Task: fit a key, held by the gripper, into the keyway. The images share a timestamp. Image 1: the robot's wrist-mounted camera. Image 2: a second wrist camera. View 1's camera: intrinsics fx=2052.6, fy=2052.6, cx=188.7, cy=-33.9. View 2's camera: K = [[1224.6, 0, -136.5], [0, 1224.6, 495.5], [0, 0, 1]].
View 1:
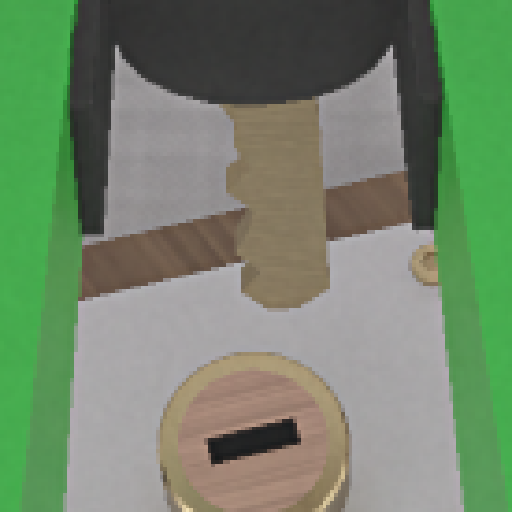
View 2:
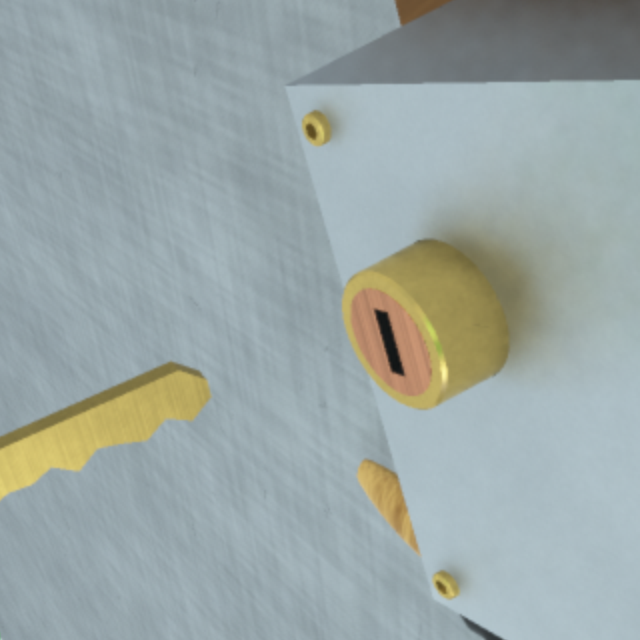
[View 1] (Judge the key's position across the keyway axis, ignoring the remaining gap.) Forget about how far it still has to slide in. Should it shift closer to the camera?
Yes

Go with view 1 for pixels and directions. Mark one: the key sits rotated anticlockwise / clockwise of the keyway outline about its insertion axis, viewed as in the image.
clockwise

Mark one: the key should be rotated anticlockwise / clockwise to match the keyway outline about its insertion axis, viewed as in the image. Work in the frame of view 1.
anticlockwise

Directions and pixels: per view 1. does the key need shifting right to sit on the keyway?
no

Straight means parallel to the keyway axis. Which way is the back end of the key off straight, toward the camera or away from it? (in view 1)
Away from the camera, by 9°.

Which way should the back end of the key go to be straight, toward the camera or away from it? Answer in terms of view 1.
Toward the camera, by 9°.

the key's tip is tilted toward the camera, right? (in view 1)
yes
